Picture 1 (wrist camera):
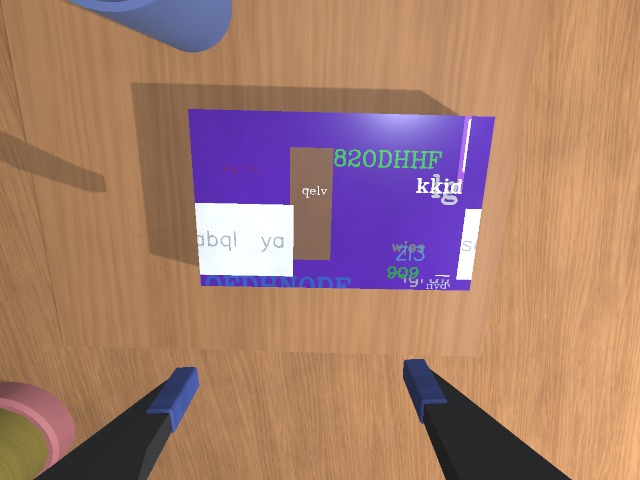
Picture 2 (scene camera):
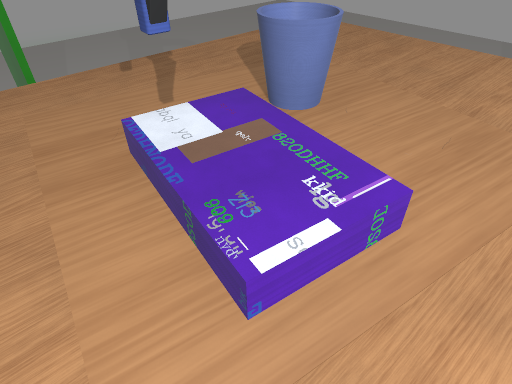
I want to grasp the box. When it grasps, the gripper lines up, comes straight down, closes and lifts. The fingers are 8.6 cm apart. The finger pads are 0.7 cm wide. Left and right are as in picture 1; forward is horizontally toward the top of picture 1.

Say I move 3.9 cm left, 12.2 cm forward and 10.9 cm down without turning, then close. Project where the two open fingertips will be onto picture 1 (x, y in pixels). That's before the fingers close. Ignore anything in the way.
(183, 109) and (312, 104)

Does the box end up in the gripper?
No
